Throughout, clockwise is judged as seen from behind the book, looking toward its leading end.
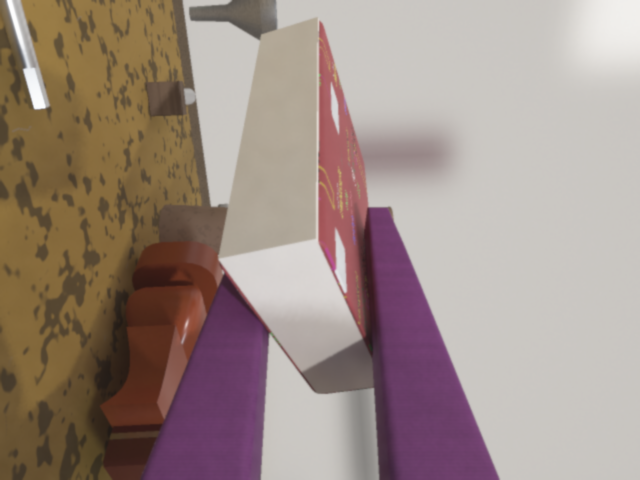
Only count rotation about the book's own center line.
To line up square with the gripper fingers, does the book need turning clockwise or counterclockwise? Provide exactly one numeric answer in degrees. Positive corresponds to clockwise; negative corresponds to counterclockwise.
17.0
